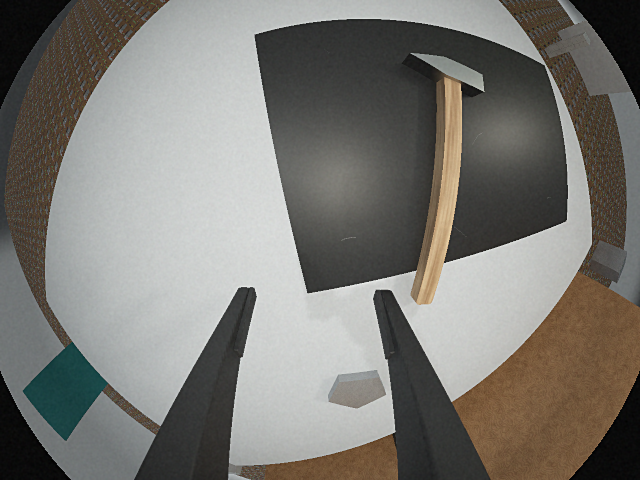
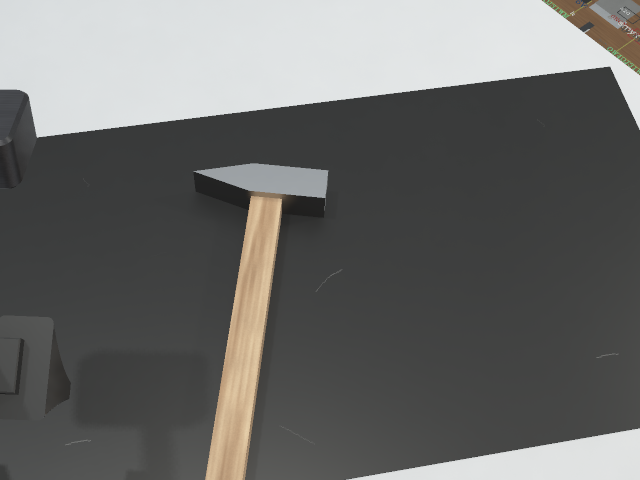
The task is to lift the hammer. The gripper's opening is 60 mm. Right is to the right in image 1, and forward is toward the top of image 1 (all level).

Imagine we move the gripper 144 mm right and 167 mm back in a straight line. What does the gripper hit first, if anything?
Nothing
